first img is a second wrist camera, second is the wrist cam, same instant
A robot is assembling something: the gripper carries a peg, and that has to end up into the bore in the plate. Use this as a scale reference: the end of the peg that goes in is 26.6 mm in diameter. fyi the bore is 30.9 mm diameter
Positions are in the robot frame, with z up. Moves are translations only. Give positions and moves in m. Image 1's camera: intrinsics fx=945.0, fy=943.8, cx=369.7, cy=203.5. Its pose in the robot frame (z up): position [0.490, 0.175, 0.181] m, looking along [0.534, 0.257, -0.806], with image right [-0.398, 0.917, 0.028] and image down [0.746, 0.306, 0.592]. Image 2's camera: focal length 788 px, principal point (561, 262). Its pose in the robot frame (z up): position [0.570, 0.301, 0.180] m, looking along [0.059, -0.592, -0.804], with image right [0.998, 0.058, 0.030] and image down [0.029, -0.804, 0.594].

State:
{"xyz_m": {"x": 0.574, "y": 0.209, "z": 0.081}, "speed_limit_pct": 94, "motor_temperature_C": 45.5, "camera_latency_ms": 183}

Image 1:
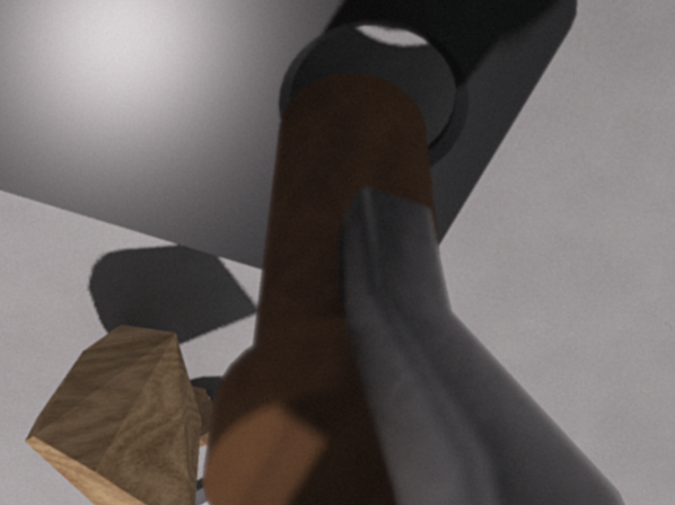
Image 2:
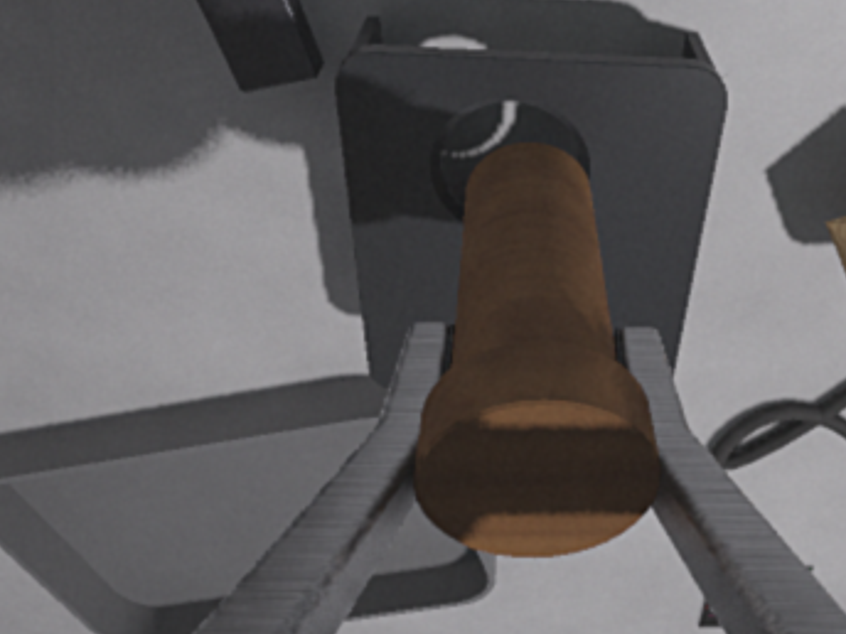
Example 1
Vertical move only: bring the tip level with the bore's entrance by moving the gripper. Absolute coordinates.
{"x": 0.574, "y": 0.209, "z": 0.077}
